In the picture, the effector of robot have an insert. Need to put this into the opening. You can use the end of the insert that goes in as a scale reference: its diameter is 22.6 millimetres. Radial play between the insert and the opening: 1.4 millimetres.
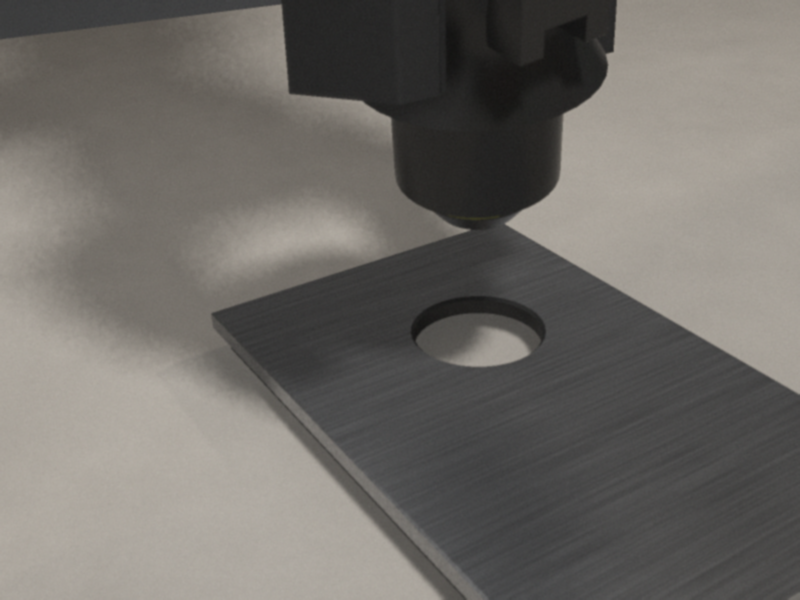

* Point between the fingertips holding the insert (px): [469, 70]
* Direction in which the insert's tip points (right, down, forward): [0.06, 0.76, 0.65]
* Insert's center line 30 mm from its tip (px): [476, 57]
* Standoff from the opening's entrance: 26.9 mm
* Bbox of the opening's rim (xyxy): [414, 297, 542, 364]
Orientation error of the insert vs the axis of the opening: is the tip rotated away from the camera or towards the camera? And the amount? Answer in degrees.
Away, 11 degrees
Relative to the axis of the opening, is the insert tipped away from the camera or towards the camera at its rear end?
Towards
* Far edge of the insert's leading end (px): [477, 182]
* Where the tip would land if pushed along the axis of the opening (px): [477, 330]
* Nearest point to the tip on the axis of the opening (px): [477, 204]
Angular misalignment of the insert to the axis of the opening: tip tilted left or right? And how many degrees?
0 degrees
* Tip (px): [477, 205]
